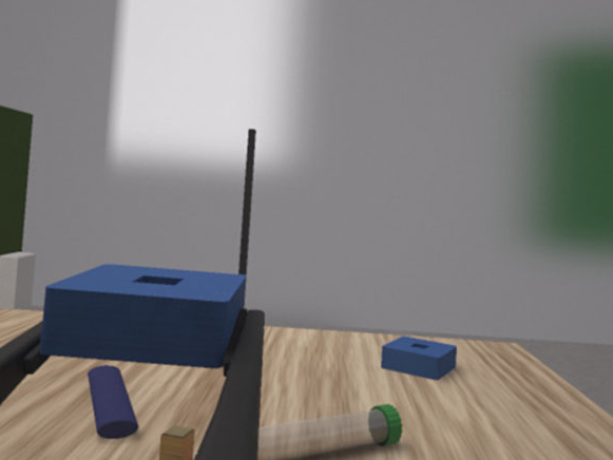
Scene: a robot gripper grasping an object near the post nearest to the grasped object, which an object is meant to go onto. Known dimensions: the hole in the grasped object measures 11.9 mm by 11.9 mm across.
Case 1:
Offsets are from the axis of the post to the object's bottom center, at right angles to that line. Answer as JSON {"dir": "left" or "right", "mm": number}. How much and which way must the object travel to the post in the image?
{"dir": "right", "mm": 8.7}
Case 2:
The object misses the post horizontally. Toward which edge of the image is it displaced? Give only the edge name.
left
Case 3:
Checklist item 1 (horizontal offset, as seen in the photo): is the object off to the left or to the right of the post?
Left
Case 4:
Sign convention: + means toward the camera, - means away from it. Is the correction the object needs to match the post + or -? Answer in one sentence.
The correction is -.
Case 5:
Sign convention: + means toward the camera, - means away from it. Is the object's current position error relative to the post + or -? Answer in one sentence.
The error is +.
